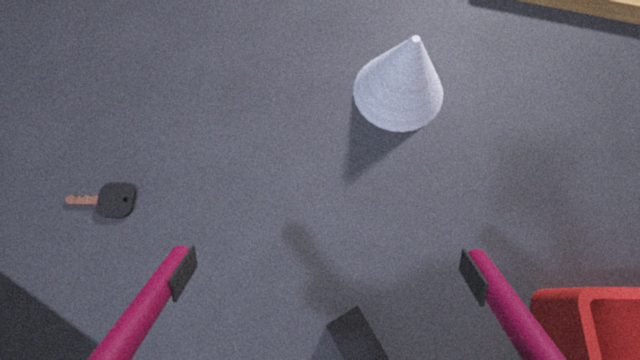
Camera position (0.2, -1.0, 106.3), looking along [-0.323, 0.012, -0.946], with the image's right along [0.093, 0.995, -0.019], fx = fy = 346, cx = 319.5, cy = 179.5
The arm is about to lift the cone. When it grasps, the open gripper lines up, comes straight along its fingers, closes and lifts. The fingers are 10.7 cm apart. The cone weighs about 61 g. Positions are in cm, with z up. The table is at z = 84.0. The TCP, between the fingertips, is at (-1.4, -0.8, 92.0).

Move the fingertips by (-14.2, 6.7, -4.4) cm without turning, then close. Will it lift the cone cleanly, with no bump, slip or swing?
No.
